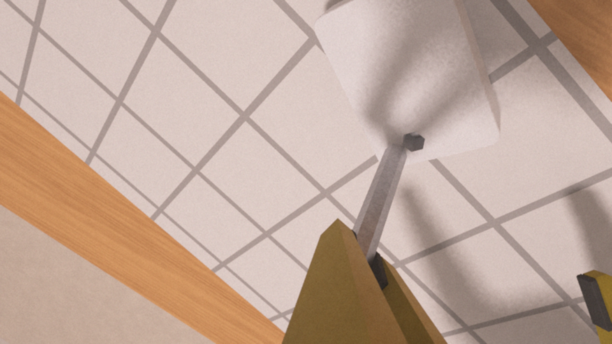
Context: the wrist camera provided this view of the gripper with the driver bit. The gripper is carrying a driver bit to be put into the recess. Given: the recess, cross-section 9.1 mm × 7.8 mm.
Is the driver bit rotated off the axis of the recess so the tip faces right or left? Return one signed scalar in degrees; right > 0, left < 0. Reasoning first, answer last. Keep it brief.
Tip at (396, 152)
50 mm back along its center line: (362, 244)
If it were straight, that would be at (361, 244)
The difference has a component of 1.1 px right
At about 3.59 px/mm, that's 1.1 / 3.59 = 0.3 mm
Its rear end leans asin(0.3 / 50) = 0° that way
Answer: 0
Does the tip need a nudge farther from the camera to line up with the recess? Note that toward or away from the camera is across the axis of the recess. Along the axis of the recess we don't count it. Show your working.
Tip at (396, 152), recess at (413, 141)
Gap along the axis ≈ 3.2 mm
Pushed straight in, it lands at (398, 147)
Its miss has a component of 10.1 px farther from the camera
Scale that way ≈ 2.26 px/mm
Offset = 10.1 / 2.26 = 4.5 mm
Answer: No
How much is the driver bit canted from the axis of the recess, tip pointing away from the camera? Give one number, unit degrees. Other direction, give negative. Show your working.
If it were straight, the driver bit would be seen about 34° from end-on
It's seen about 34° from end-on
Its rear end leans 34 - 34 = 0°
Answer: 0
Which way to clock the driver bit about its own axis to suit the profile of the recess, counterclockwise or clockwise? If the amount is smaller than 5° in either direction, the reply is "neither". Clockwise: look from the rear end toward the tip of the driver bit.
Clockwise
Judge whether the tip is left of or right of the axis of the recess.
Left
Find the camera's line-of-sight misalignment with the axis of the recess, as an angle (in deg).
32
